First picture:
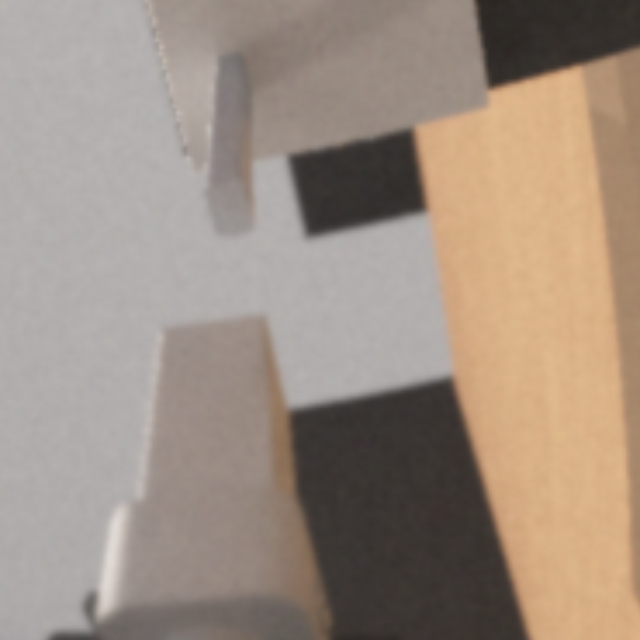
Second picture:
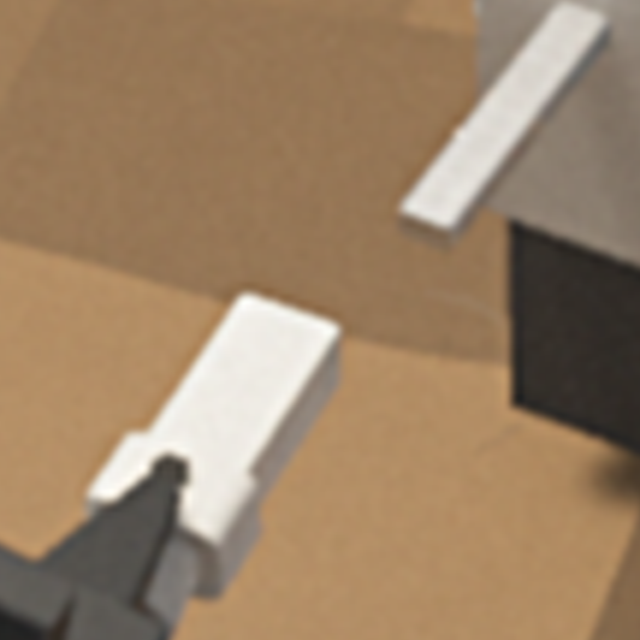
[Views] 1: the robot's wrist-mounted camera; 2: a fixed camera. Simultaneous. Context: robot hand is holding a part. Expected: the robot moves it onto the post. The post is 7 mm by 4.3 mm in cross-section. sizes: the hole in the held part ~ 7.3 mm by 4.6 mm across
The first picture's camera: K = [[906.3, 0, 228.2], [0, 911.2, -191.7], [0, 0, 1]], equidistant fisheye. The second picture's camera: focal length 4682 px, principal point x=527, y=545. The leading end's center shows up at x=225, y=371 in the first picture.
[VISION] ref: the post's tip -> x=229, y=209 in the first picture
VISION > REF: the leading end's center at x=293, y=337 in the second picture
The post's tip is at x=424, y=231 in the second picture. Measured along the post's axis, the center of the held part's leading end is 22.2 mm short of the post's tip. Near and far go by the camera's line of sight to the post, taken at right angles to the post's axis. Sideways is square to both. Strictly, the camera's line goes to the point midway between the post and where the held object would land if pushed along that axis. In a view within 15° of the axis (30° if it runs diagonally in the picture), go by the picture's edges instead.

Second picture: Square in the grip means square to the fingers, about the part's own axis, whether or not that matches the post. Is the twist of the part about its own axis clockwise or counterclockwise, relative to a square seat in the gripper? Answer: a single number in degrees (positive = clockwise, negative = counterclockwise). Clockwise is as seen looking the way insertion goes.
-12

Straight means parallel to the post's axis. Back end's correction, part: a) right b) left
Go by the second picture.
b

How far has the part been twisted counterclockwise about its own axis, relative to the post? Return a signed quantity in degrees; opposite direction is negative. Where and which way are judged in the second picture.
-1

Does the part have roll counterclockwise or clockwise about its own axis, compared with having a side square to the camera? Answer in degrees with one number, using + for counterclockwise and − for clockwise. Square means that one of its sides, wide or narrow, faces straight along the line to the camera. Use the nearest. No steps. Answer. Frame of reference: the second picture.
24
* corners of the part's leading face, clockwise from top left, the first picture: x=159, y=326, x=265, y=310, x=288, y=412, x=188, y=426
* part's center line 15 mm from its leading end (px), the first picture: x=224, y=483
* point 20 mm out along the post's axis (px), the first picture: x=225, y=319
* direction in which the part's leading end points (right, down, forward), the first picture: [0.00, -0.03, 1.00]
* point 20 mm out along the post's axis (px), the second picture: x=338, y=344
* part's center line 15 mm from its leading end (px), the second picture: x=232, y=430
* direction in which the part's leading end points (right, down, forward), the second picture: [0.42, -0.70, 0.58]
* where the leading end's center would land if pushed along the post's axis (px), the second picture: x=390, y=212
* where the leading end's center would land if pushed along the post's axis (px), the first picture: x=229, y=243

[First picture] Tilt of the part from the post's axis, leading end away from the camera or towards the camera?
away

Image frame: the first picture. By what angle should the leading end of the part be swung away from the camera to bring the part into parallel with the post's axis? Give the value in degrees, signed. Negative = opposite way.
-4
